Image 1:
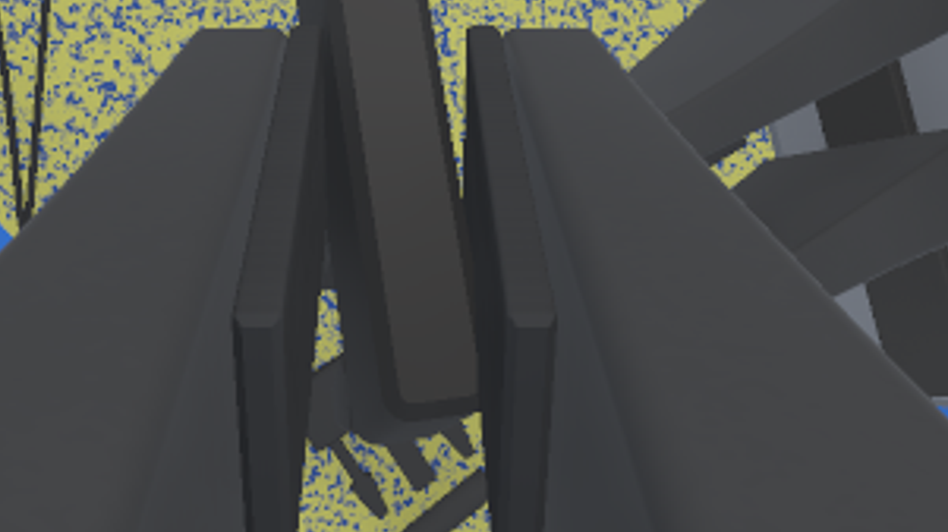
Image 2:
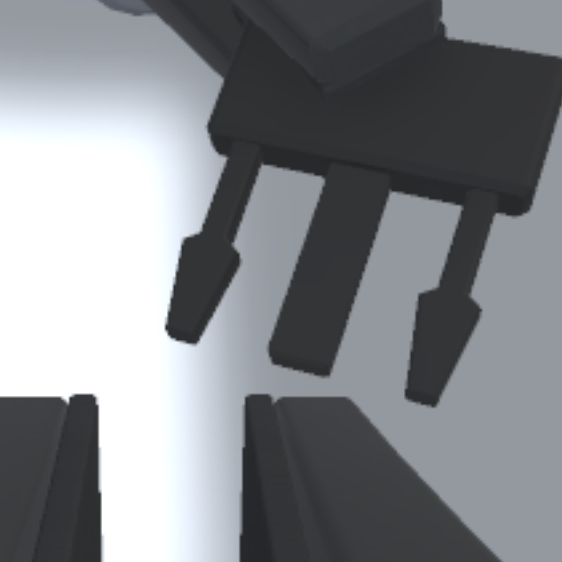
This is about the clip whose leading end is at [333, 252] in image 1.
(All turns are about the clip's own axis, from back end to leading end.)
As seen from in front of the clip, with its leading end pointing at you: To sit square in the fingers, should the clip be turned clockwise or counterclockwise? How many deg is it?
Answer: counterclockwise, 9°
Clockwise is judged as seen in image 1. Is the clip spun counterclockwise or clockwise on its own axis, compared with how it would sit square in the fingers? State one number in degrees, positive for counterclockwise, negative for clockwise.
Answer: 9
